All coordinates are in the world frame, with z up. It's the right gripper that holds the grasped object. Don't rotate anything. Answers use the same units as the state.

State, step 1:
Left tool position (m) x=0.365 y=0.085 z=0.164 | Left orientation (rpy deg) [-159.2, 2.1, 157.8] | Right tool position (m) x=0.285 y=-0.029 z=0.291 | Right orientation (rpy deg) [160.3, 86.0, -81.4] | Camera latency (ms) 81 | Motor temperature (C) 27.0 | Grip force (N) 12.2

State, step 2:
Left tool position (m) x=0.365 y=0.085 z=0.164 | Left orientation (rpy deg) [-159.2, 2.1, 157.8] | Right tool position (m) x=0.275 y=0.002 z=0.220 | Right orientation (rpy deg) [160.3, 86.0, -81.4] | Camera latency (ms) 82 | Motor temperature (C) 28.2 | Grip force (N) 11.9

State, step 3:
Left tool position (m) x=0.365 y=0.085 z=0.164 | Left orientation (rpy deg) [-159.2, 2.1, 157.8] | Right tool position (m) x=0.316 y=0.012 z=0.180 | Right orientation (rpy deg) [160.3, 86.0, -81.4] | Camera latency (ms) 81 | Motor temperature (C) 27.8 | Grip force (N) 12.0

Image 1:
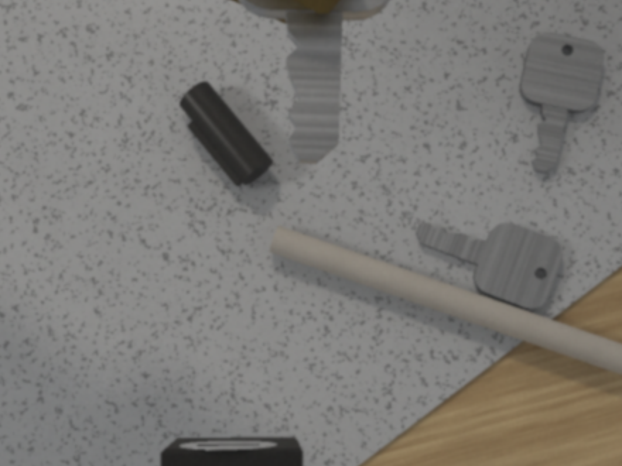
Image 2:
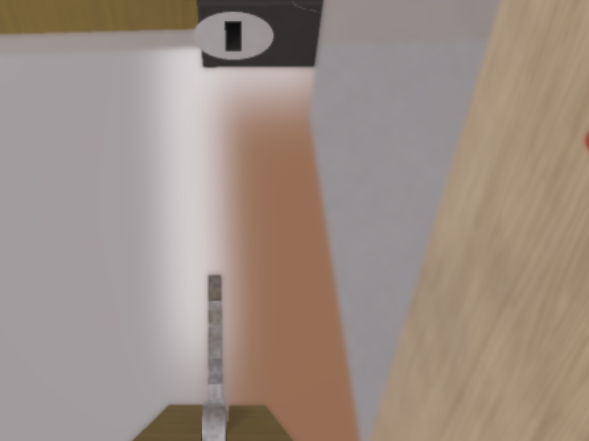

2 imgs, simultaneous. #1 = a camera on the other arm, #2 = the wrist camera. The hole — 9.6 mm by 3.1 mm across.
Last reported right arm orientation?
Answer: [160.3, 86.0, -81.4]
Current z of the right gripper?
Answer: 0.180 m
